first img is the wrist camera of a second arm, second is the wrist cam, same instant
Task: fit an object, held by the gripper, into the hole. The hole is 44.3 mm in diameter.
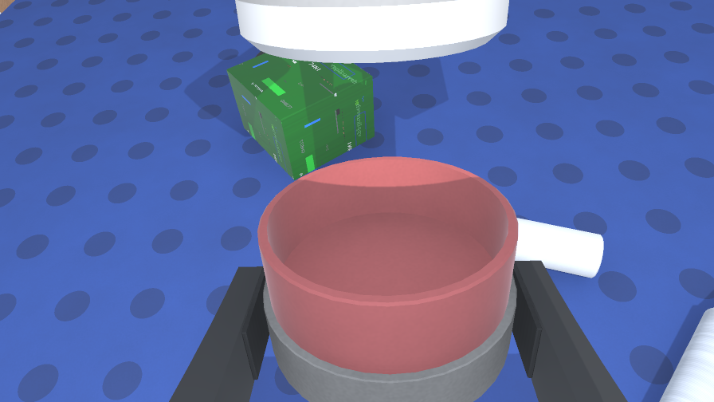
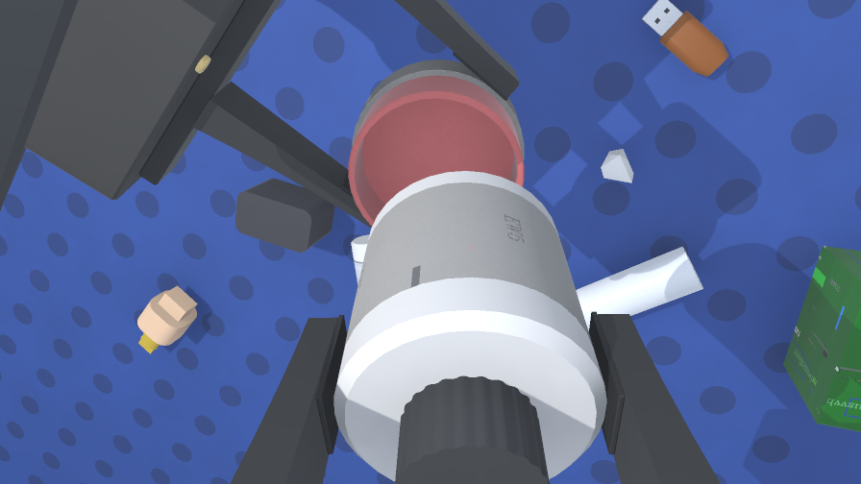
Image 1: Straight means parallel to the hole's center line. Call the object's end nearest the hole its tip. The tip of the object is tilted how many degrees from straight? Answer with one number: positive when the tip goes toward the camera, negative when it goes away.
+2°

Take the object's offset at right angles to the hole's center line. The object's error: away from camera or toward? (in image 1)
Away from the camera.

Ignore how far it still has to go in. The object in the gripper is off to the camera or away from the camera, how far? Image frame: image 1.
Away from the camera, 8.2 mm.

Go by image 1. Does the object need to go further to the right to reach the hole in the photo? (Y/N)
Y

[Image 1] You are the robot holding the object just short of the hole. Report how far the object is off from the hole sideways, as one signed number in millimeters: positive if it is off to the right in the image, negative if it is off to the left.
-1.3 mm
